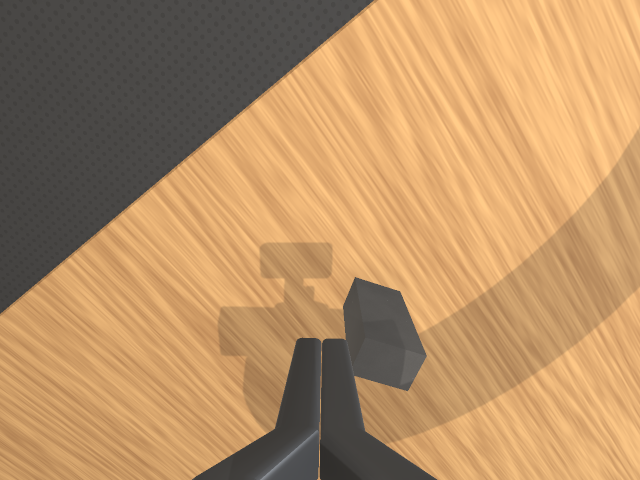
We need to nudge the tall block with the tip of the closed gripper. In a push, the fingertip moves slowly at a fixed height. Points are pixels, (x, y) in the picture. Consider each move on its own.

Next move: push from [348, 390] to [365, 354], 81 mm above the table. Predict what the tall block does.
It starts to tip over.

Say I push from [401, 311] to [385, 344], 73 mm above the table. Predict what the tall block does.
It starts to tip over.
